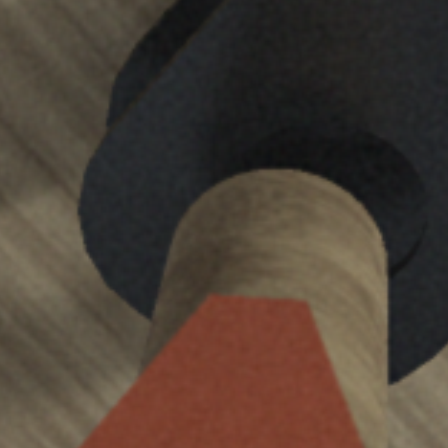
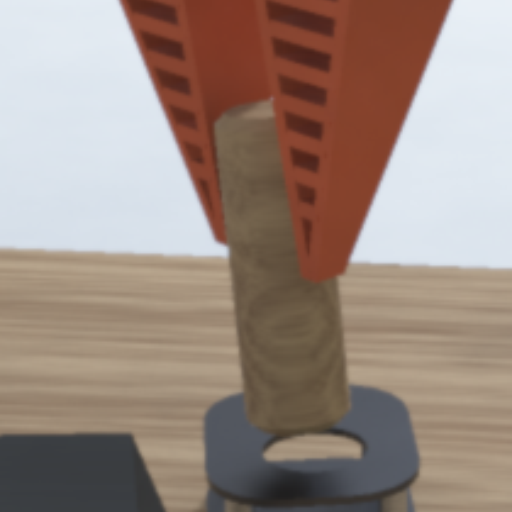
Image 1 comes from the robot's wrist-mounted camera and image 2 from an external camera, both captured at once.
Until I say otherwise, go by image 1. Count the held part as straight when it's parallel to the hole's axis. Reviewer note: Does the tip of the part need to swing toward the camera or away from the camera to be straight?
The tip needs to swing 7° toward the camera.
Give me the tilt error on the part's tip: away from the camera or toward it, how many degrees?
Away from the camera, 7°
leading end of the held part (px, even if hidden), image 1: [279, 255]
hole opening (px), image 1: [324, 212]
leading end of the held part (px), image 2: [299, 421]
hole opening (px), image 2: [315, 448]
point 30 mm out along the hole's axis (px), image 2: [311, 286]
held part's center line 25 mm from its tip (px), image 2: [285, 281]
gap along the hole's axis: 6.2 mm
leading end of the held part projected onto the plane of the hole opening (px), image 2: [300, 455]
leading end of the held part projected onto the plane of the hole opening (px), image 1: [284, 212]
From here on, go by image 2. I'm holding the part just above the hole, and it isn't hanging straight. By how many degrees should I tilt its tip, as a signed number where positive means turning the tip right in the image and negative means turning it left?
-4°
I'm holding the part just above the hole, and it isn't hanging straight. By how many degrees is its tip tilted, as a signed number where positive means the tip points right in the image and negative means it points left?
4°
